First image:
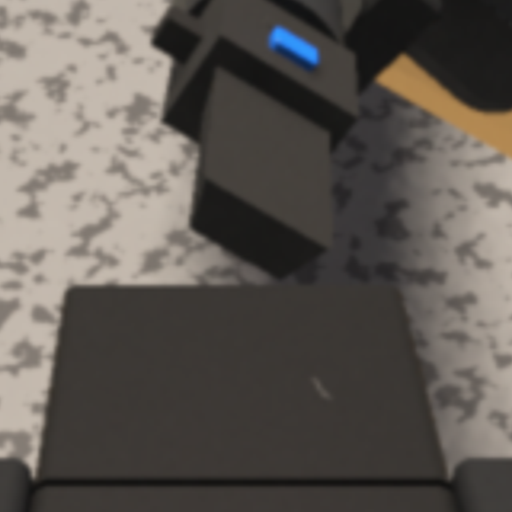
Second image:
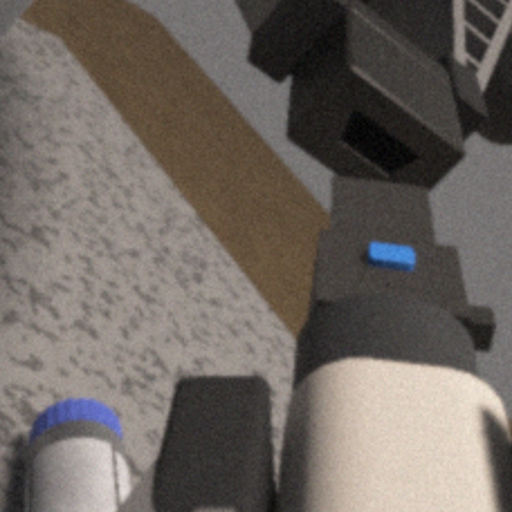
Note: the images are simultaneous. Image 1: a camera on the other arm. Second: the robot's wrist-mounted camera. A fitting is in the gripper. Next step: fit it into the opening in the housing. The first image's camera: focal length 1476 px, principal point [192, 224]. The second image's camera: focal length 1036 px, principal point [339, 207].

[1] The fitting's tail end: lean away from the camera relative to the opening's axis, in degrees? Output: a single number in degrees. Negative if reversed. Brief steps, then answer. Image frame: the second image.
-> If it were straight, the fitting would be seen about 31° from end-on
It's seen about 26° from end-on
Its tail end leans 31 - 26 = 5° towards the camera, so its tip points away from the camera
Answer: -5

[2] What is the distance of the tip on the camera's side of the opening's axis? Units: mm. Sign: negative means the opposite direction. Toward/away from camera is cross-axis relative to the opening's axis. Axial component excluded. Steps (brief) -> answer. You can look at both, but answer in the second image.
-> The second image: tip at [376, 197], opening at [376, 146]
The first image: tip at [251, 235], opening at [231, 376]
Let g be the gap along the axis, d the offset away from the second image's camera, and s the offset to the right in the second image
s ≈ -0.3 mm
In the second image it looks 5.4 mm out along the axis: 0.47 g + 0.88 d = 5.4
In the first image it looks 9.1 mm out along the axis: 0.54 g - 0.58 d + 0.61 s = 9.1
Solving: g = 15.1 mm, d = -1.9 mm
Answer: 1.9

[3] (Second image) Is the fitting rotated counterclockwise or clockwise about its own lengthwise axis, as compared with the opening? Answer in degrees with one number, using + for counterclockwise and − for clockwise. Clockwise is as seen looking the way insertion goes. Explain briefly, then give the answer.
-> Across its tip, its midline runs from [332, 192] to [420, 203]
Matched to the opening, that would run from [342, 171] to [409, 222]
So it's rolled about 32° counterclockwise
Answer: 32
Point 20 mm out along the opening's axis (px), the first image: [224, 218]
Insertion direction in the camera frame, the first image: [0.00, 0.45, -0.89]
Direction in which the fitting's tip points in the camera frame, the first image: [-0.07, 0.50, -0.86]
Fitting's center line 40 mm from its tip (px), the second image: [390, 445]
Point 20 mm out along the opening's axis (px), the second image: [382, 239]
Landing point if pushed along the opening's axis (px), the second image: [372, 131]
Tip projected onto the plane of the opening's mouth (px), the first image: [261, 358]
